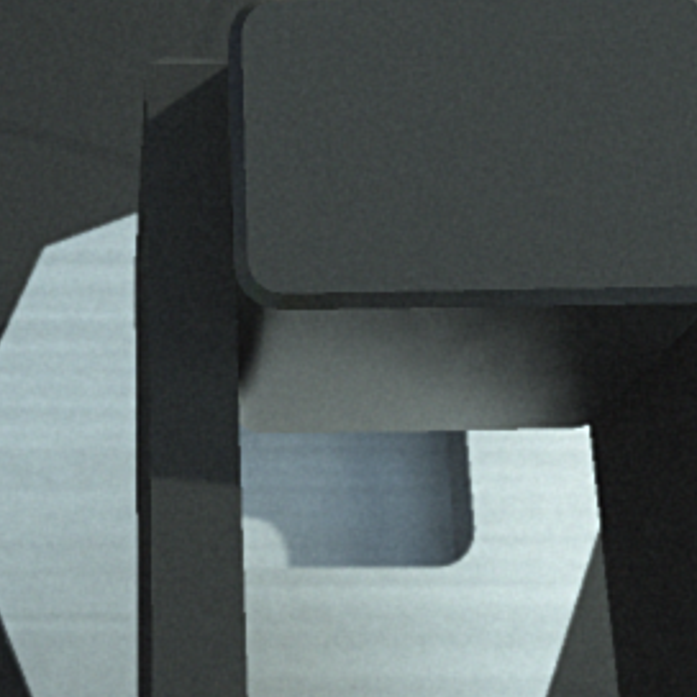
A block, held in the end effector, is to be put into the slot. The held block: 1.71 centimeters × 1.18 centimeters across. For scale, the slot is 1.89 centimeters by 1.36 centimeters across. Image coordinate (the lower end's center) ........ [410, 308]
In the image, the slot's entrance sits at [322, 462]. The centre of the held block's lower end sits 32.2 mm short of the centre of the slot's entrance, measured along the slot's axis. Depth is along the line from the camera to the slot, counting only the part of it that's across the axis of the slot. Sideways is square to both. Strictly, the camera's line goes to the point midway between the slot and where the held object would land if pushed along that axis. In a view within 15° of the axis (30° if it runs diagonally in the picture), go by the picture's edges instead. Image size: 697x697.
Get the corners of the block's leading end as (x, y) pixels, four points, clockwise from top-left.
[232, 200], [578, 193], [596, 420], [238, 426]
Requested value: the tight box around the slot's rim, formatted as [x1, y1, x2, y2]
[173, 362, 478, 567]
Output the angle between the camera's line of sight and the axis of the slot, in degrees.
19°
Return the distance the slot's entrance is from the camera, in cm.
11.2 cm
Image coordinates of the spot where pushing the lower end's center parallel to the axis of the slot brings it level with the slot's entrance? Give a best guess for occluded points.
[323, 498]
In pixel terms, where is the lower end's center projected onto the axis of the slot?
[408, 261]
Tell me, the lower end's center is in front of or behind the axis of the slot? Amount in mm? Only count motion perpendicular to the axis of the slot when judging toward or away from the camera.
In front, 2.2 mm
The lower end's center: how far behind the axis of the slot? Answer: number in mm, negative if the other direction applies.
-2.2
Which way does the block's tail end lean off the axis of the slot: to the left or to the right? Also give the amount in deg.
Left, 1°
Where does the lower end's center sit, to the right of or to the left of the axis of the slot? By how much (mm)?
Right, 1.0 mm
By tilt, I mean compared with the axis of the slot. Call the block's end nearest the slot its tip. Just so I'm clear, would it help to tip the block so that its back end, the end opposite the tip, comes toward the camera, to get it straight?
No
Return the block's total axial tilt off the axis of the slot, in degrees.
7°
